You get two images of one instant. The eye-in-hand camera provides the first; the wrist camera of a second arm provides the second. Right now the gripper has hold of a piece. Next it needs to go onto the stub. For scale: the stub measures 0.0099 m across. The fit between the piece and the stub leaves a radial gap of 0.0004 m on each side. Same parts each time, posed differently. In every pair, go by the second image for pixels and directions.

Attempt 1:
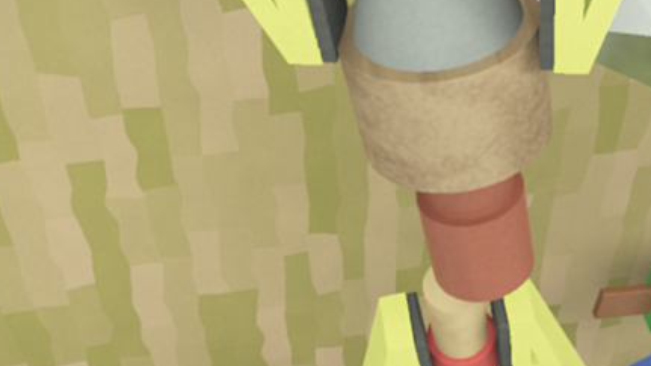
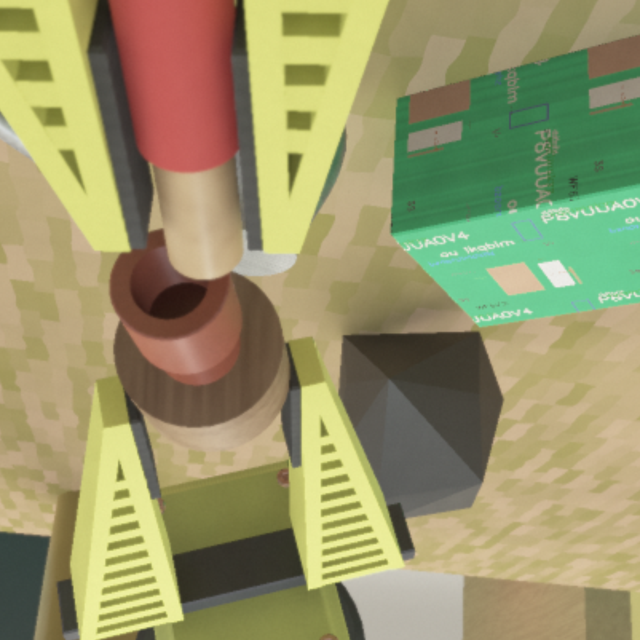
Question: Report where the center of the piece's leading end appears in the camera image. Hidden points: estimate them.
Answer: (169, 282)

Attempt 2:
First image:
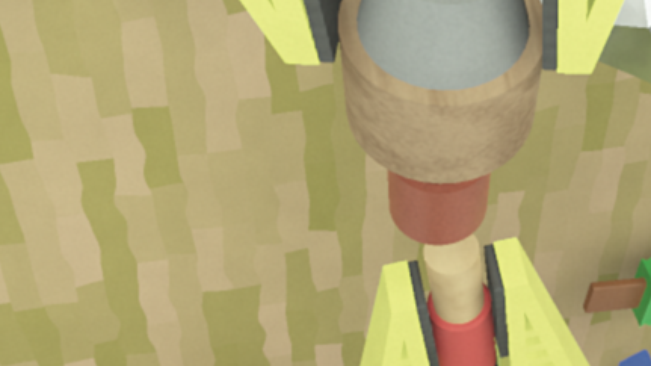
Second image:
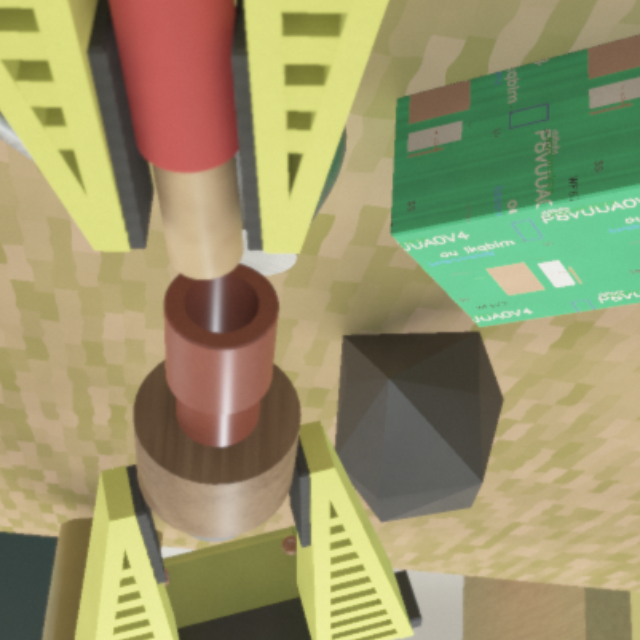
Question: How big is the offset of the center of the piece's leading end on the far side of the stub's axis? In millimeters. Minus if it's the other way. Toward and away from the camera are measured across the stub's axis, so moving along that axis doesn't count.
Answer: 1.4
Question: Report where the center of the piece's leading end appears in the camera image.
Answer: (221, 302)
